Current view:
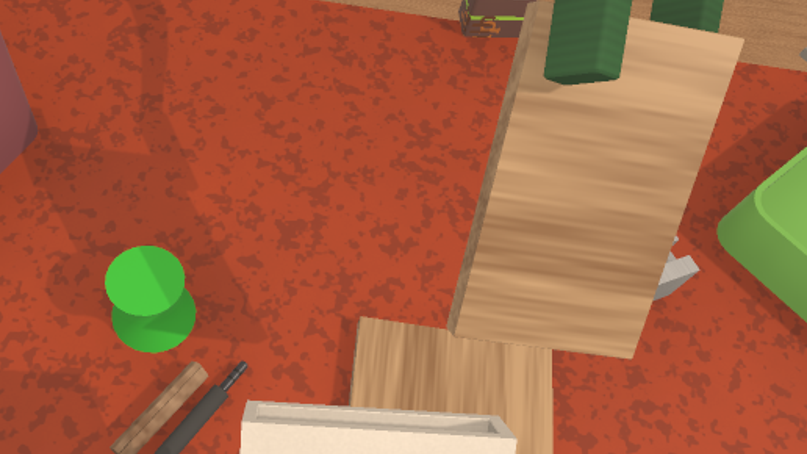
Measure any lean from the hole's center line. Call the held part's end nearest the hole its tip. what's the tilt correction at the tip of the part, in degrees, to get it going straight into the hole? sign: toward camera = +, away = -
+5°

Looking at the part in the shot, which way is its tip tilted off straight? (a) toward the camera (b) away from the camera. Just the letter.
b

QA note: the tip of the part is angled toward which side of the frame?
Left

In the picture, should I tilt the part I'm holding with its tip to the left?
No

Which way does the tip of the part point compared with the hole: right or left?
Left

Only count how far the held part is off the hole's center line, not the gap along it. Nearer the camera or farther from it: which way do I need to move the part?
Nearer the camera.

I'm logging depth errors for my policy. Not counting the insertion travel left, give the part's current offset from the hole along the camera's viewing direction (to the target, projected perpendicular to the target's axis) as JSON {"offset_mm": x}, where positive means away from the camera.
{"offset_mm": 46.3}

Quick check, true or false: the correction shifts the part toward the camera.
True

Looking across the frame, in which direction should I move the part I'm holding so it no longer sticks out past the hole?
To the left.
